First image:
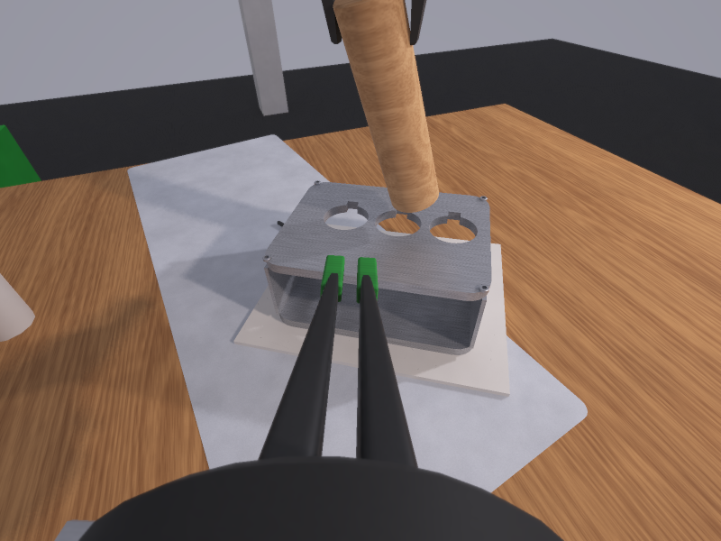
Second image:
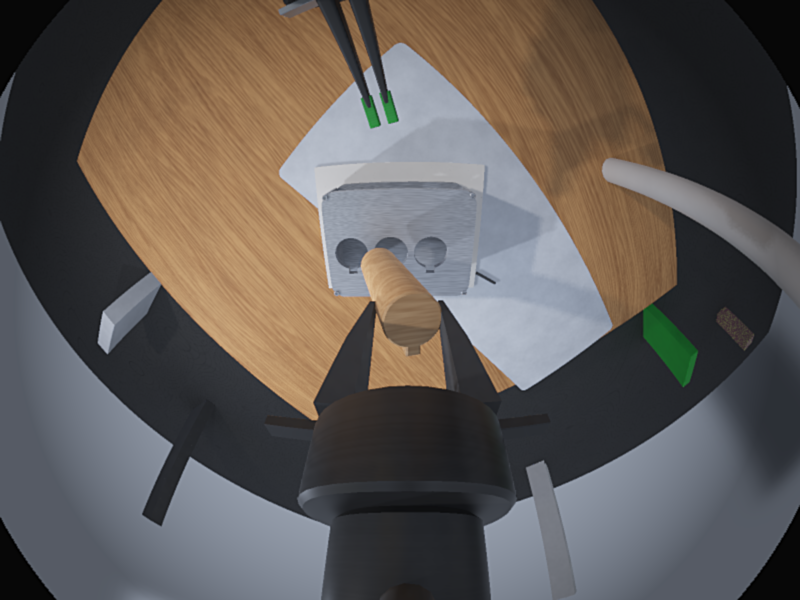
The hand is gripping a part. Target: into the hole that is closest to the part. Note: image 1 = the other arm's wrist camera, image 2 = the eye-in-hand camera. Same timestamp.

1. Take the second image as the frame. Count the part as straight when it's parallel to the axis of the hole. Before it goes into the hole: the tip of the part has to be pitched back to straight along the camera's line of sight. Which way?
Toward the lens
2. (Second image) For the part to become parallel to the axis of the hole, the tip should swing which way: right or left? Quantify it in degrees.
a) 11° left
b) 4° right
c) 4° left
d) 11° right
d
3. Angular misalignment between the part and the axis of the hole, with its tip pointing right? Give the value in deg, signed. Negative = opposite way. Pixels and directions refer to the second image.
-11
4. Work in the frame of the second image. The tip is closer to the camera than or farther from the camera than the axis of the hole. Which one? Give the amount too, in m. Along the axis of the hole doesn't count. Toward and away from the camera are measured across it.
farther, 0.007 m
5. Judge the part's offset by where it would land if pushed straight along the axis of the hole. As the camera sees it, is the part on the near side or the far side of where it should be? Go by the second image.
the far side
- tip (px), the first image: (415, 197)
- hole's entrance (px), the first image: (398, 222)
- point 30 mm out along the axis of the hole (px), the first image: (399, 191)
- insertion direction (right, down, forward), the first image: [0.03, 0.75, 0.66]
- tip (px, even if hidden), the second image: (378, 265)
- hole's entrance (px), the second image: (390, 252)
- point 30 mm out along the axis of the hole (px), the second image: (389, 263)
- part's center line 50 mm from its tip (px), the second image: (386, 278)
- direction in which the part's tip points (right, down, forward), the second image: [-0.21, -0.38, 0.90]
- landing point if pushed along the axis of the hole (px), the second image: (380, 257)
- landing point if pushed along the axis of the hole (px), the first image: (413, 220)
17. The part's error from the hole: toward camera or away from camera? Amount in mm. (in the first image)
Away from camera, 4 mm.
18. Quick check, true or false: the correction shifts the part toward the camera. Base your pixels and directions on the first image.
True
